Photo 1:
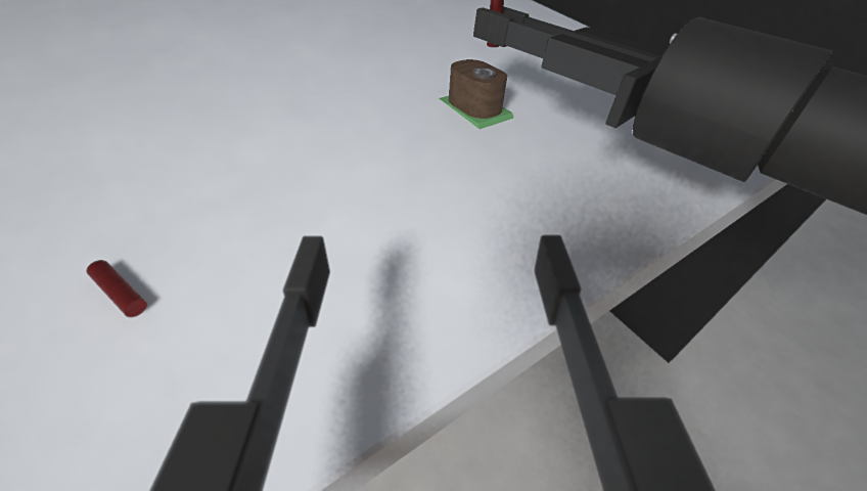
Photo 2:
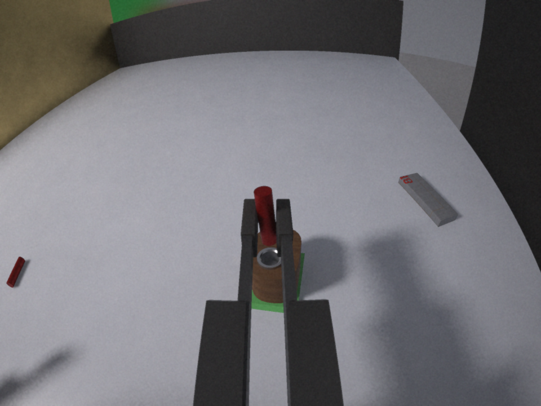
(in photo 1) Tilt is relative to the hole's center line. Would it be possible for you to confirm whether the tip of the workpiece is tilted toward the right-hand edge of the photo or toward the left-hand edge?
It is tilted toward the right-hand edge.
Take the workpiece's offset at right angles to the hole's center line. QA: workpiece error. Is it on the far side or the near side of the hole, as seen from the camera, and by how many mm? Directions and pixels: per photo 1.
Near side, 2 mm
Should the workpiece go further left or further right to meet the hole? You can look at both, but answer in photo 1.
left
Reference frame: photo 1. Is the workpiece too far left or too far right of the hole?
right
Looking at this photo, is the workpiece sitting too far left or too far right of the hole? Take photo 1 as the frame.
It's sitting too far right.
